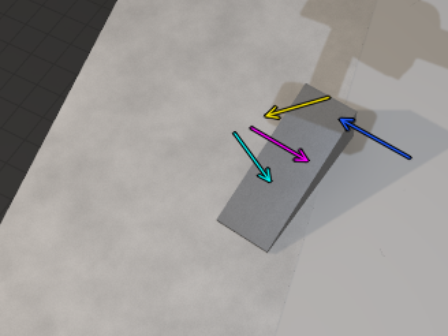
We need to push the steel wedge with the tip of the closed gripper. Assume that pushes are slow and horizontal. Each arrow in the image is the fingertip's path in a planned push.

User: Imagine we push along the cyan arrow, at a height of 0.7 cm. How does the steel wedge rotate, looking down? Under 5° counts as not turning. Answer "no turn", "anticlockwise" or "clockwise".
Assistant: anticlockwise
